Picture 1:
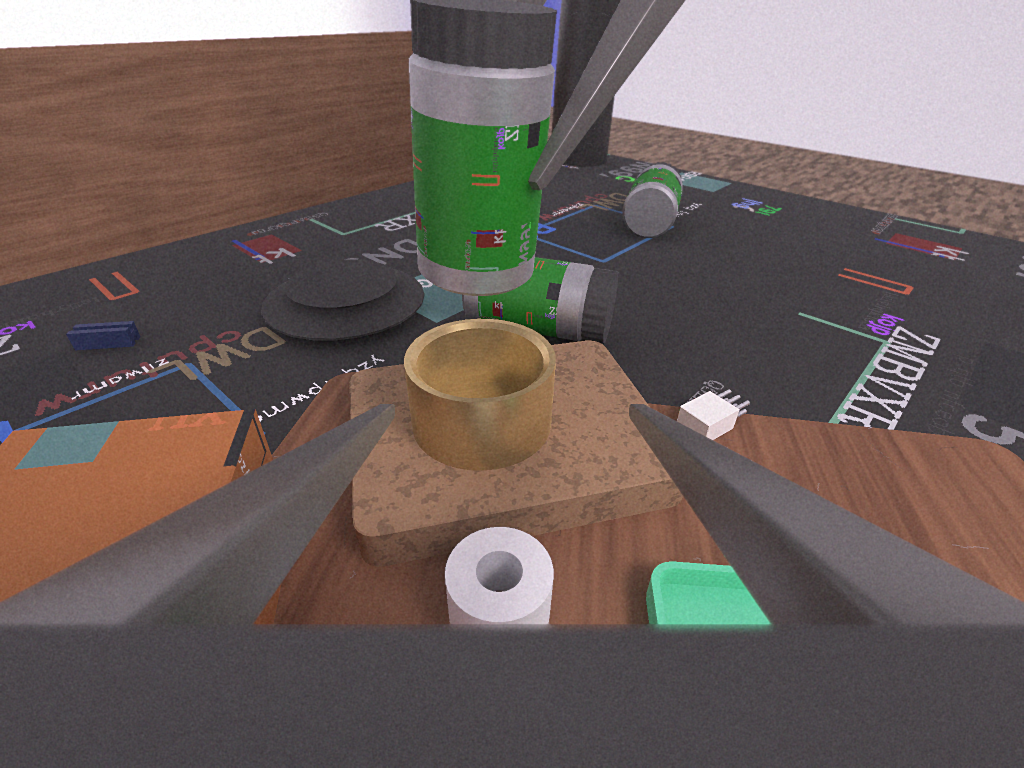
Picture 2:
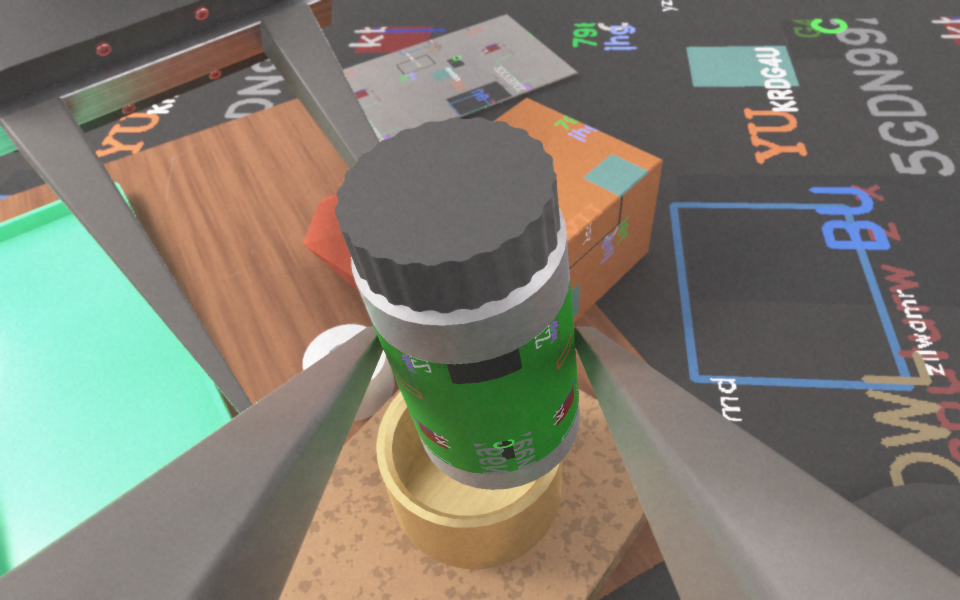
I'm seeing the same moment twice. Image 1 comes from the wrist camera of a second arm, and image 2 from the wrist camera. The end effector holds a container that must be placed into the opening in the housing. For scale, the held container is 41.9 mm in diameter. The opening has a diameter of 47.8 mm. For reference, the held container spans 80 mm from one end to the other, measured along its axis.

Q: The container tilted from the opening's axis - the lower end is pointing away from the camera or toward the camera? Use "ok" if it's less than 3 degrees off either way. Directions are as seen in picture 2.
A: ok
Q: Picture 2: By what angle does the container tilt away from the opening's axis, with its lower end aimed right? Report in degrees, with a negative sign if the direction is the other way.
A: 4
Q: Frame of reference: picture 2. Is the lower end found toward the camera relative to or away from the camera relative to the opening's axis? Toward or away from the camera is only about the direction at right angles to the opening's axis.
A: toward
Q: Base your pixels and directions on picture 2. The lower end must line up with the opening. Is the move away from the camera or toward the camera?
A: away
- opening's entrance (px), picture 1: [480, 355]
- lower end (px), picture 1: [475, 269]
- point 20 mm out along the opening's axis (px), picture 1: [479, 308]
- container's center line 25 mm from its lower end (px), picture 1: [478, 202]
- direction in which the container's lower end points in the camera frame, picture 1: [-0.07, 0.77, 0.63]
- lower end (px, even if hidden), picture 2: [499, 418]
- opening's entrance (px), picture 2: [469, 437]
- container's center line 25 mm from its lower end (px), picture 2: [486, 363]
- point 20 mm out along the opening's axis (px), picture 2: [463, 401]
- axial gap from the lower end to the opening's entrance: 27.9 mm
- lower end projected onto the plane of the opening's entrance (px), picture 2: [504, 468]
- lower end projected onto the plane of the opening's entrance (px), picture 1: [477, 335]
